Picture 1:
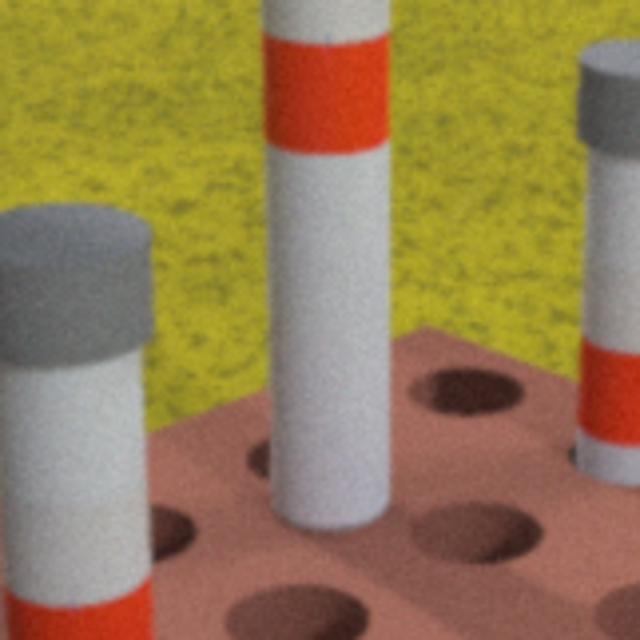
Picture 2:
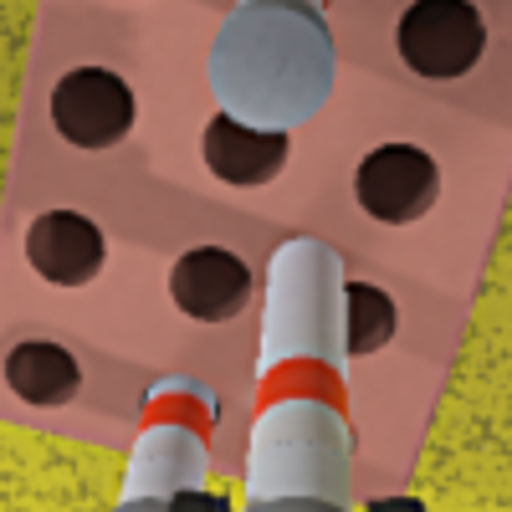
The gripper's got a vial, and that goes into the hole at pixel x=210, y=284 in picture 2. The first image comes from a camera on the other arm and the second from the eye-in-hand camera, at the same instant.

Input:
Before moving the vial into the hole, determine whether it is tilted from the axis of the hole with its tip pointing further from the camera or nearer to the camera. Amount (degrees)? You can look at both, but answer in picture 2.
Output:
0°

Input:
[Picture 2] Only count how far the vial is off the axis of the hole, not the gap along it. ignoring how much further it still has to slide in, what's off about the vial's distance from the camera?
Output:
it's too close

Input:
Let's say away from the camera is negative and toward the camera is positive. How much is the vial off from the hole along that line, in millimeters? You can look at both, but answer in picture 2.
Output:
+5.5 mm
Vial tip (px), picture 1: [330, 507]
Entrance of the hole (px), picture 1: [476, 532]
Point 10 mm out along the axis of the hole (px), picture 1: [478, 454]
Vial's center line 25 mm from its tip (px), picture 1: [328, 310]
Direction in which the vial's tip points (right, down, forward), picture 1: [-0.04, 0.92, 0.39]
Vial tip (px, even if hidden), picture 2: [306, 270]
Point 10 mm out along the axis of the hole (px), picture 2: [205, 308]
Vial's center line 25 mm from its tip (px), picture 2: [304, 332]
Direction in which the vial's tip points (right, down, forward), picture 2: [0.01, -0.32, 0.95]
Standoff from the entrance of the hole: 0.01 cm
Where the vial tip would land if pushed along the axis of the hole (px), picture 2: [306, 269]
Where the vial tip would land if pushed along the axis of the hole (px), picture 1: [330, 508]

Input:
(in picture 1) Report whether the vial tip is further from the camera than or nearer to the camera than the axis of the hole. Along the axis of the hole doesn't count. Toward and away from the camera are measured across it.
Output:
Further

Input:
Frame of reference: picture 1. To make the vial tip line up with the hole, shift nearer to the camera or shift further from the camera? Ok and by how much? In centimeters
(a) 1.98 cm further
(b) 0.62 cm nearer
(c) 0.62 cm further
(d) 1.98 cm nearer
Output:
b
